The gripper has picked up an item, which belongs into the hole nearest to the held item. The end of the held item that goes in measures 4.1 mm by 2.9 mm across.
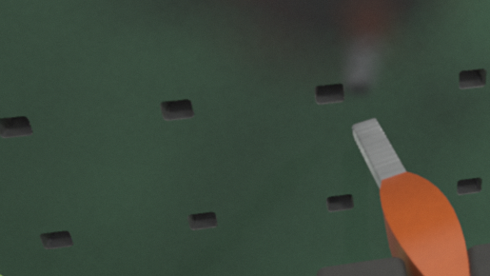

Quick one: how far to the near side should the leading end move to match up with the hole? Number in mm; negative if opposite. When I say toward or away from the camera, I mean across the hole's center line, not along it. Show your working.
Leading end at (364, 128), hole at (329, 93)
Gap along the axis ≈ 6.0 mm
Pushed straight in, it lands at (361, 107)
Its miss has a component of 18.6 px to the far side
Scale that way ≈ 5.02 px/mm
Offset = 18.6 / 5.02 = 3.7 mm
So: 3.7
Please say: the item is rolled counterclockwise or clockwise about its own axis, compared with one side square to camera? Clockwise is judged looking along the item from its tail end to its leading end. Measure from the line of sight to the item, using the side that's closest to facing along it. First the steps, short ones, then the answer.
Across its leading end, its midline runs from (352, 132) to (376, 124)
Square to the camera, that would run from (353, 134) to (375, 122)
So it's rolled about 14° clockwise
So: clockwise
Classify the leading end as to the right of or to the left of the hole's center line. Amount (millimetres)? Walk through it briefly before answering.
Leading end at (364, 128), hole at (329, 93)
Gap along the axis ≈ 6.0 mm
Pushed straight in, it lands at (361, 107)
Its miss has a component of 29.2 px right
Scale that way ≈ 5.99 px/mm
Offset = 29.2 / 5.99 = 4.9 mm
So: right, 4.9 mm
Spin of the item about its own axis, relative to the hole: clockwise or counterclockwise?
counterclockwise
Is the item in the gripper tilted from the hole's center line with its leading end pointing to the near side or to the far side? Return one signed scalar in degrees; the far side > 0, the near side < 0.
-1
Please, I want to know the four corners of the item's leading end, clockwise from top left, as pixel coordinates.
(351, 124), (375, 117), (377, 131), (354, 139)
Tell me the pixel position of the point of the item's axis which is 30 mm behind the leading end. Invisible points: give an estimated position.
(436, 261)
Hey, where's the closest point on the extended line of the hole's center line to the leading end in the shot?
(331, 113)
